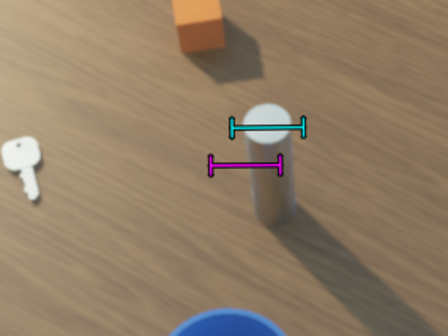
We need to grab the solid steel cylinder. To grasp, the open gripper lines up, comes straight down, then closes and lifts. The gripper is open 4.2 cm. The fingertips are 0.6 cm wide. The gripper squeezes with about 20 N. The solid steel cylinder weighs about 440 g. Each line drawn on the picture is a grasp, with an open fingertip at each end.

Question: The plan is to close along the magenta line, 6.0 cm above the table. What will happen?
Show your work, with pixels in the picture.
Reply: Open fingertips: [210, 165] and [280, 165]
Way in: a finger hits the solid steel cylinder at [279, 127].
Answer: A finger hits the solid steel cylinder on the way in.
